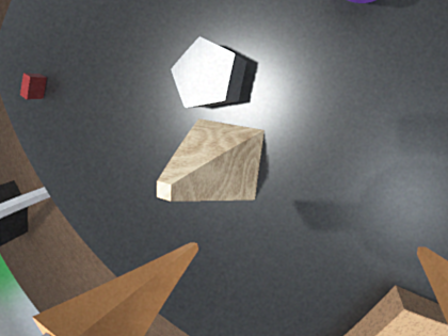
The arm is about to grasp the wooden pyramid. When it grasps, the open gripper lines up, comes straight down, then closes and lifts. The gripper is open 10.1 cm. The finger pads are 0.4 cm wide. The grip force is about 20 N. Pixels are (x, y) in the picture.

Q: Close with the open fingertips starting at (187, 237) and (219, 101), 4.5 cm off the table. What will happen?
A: It's held firmly, and lifts cleanly.
